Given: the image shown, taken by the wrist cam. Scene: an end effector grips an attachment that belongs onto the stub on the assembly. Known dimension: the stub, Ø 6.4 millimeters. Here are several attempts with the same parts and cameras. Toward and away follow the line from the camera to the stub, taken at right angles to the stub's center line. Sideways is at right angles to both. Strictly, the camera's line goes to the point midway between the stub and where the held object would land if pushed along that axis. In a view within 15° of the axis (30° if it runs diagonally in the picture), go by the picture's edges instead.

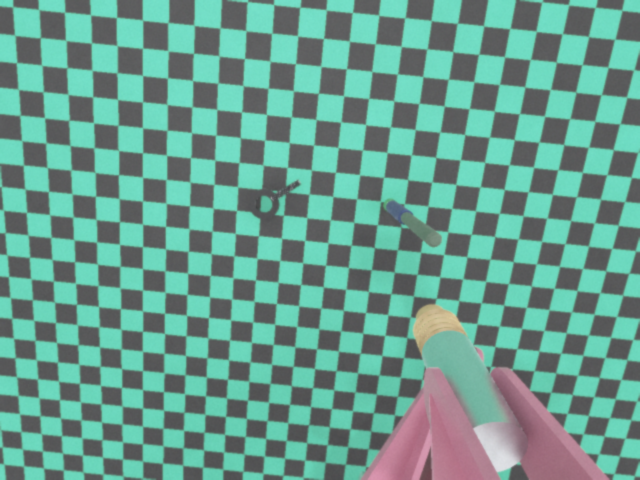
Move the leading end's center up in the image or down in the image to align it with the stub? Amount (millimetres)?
up, 30 mm

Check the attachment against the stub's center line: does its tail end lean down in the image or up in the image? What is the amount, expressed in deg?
down, 9°
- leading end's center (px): (430, 317)
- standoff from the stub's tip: 7 mm

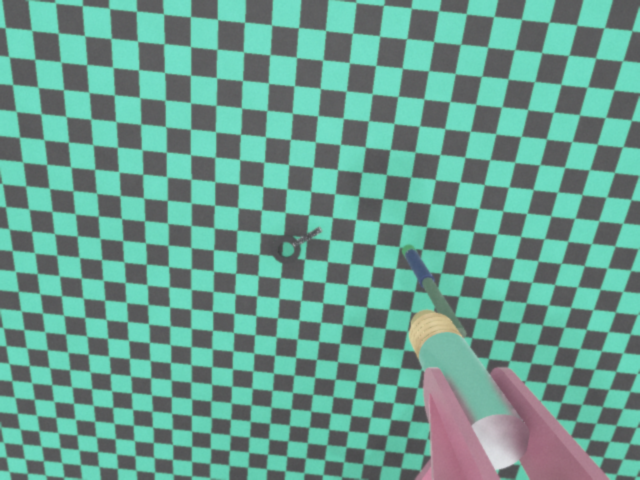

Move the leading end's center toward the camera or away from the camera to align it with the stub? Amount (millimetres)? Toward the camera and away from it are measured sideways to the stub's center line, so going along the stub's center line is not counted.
away, 17 mm
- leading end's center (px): (425, 322)
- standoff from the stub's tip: 8 mm

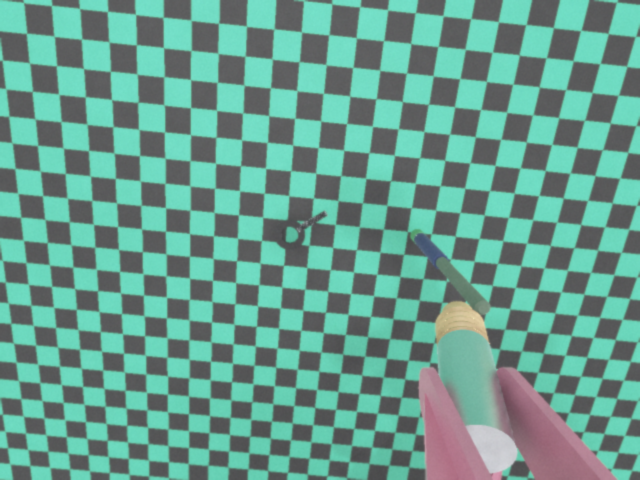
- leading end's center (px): (457, 313)
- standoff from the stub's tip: 2 mm

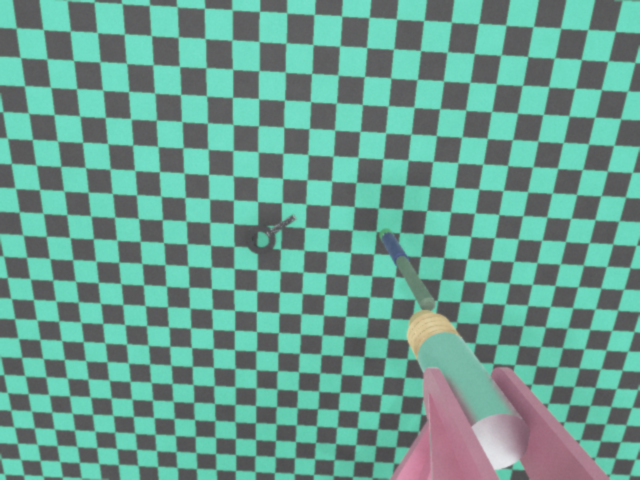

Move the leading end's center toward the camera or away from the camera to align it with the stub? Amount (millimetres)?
toward, 3 mm

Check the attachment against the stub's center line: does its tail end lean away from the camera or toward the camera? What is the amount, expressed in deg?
away, 3°
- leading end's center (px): (423, 322)
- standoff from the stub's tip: 5 mm

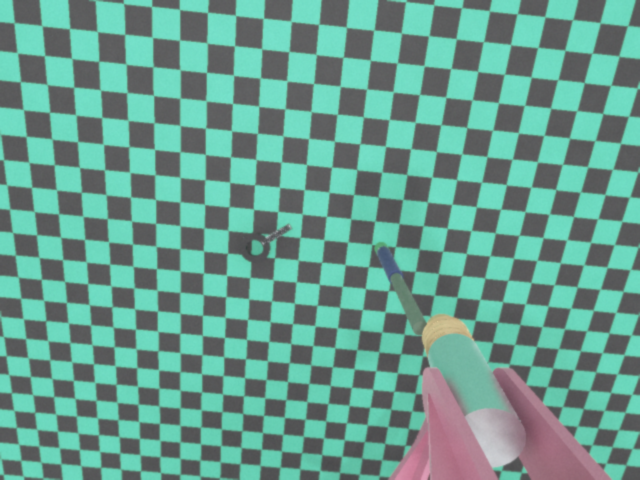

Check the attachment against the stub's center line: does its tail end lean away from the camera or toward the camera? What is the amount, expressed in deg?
toward, 4°
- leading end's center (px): (441, 327)
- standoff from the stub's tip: 1 mm

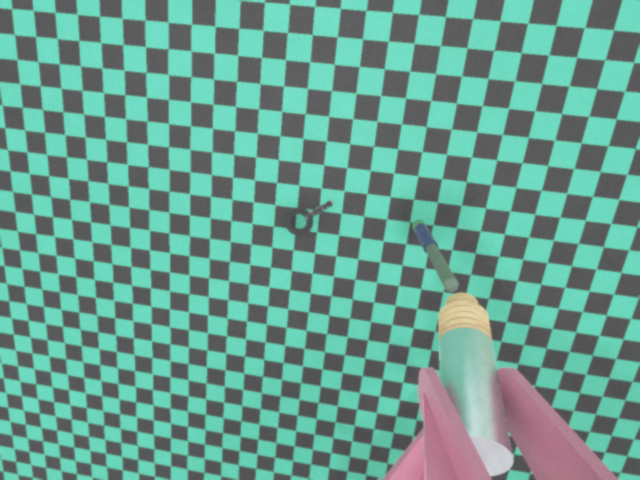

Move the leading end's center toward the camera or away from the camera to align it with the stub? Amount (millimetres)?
0 mm

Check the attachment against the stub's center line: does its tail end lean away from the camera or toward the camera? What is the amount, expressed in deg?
away, 10°
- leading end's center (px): (461, 304)
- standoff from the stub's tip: 18 mm
